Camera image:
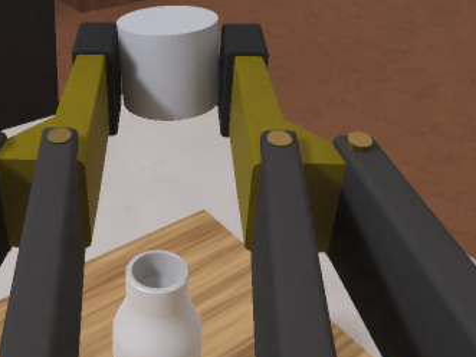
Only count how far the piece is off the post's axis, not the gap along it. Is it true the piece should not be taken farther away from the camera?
No
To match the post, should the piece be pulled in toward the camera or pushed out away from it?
Pushed out
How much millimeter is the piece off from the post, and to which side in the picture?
4 mm to the right
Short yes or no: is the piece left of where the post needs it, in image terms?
No
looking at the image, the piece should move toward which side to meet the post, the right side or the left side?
the left side
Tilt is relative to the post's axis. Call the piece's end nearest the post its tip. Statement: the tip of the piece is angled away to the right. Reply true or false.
true
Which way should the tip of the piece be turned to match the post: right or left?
Left
